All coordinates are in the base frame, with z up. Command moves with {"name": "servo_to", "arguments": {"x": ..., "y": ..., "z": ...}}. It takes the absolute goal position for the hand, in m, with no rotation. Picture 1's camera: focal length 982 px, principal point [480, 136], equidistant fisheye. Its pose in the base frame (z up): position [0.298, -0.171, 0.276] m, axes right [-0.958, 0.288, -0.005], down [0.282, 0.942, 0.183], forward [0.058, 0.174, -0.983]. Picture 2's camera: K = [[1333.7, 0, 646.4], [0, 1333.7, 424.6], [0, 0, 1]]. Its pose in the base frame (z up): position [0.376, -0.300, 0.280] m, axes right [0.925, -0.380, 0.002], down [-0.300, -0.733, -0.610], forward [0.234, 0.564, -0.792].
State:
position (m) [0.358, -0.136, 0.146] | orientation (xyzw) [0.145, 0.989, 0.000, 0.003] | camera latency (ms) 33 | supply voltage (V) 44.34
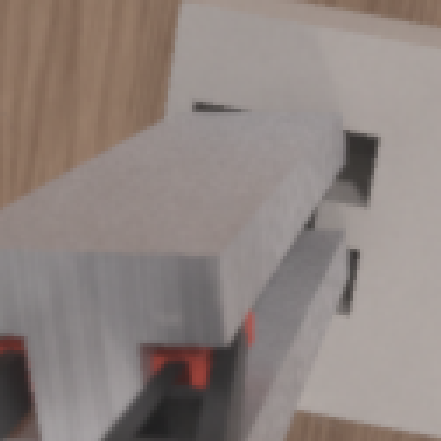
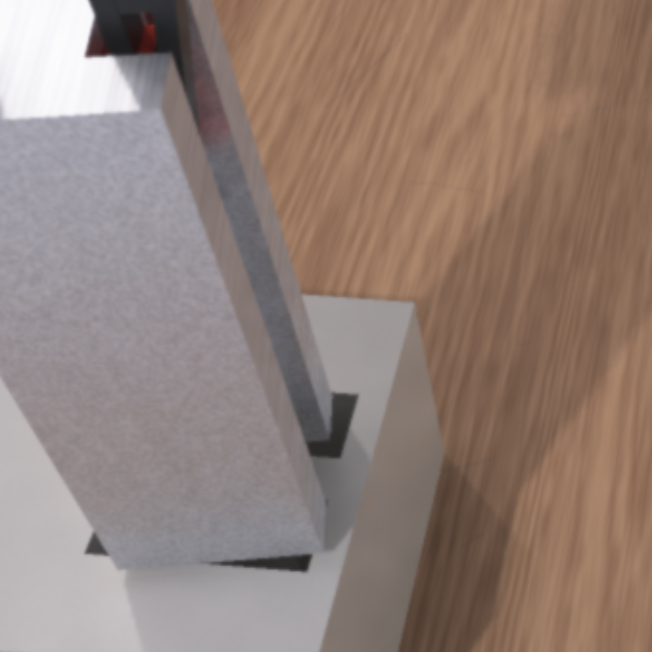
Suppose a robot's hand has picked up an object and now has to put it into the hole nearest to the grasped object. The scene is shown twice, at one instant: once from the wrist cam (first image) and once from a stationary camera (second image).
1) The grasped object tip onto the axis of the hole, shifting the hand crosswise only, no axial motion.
{"name": "servo_to", "arguments": {"x": 0.358, "y": -0.132, "z": 0.146}}
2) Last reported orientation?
[0.145, 0.989, 0.000, 0.003]
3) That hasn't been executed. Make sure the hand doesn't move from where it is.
{"name": "servo_to", "arguments": {"x": 0.358, "y": -0.136, "z": 0.146}}
